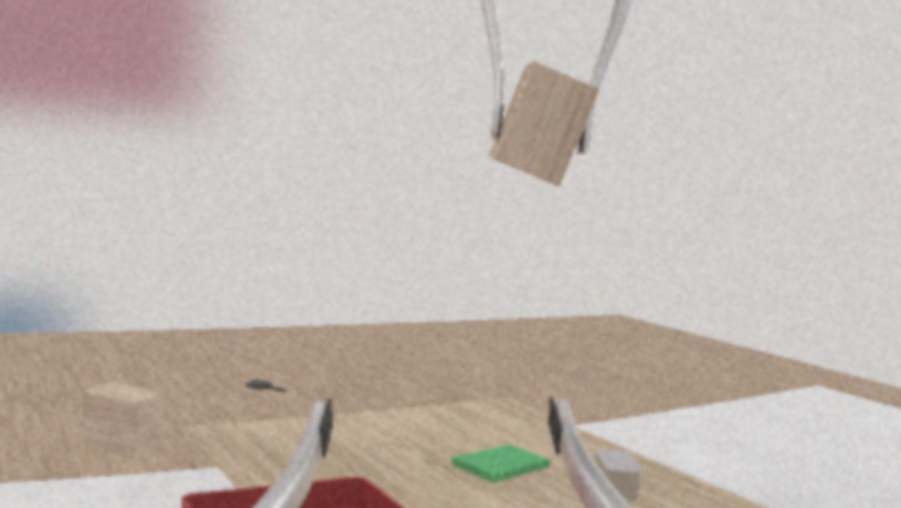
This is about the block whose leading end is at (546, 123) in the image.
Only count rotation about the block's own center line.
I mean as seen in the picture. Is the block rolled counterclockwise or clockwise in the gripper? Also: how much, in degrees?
Clockwise, 14 degrees
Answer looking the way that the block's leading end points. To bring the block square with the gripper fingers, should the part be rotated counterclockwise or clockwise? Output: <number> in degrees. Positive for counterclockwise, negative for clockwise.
-14
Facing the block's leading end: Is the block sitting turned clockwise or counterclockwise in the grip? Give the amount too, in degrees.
Clockwise, 14 degrees
